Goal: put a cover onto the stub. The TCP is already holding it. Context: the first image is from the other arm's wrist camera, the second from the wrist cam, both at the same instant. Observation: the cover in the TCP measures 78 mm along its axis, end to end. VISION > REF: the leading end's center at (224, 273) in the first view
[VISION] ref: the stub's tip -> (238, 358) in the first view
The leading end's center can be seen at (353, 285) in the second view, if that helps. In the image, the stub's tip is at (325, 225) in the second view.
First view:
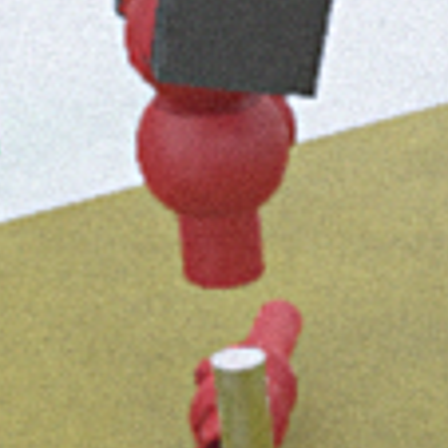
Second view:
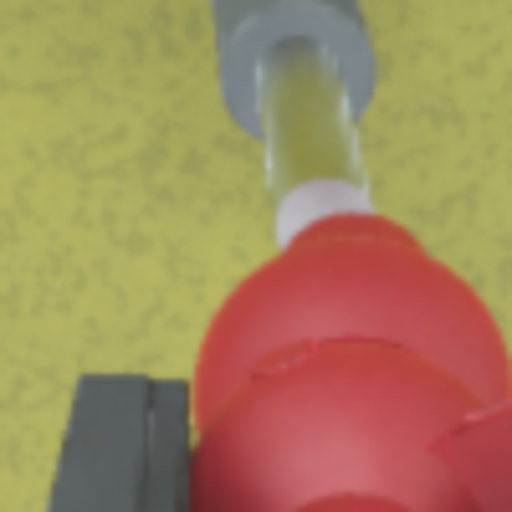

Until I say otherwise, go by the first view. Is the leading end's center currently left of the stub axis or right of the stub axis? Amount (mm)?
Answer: Left, 1 mm
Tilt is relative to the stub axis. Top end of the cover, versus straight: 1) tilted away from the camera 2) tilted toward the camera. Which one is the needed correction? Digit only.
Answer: 1
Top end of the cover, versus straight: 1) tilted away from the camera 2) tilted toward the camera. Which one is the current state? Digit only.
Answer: 2
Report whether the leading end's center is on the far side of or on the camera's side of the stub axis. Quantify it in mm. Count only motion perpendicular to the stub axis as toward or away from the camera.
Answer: Far side, 1 mm
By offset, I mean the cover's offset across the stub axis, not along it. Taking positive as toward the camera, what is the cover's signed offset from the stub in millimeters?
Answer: -1 mm
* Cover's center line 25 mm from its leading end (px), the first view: (208, 113)
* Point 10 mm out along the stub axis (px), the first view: (230, 296)
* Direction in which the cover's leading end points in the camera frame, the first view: [0.01, 0.83, 0.55]
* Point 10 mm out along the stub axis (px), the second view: (334, 272)
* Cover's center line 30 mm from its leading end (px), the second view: (353, 464)
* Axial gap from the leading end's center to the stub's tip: 13 mm
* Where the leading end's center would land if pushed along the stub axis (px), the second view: (341, 221)
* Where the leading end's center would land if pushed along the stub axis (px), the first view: (234, 355)
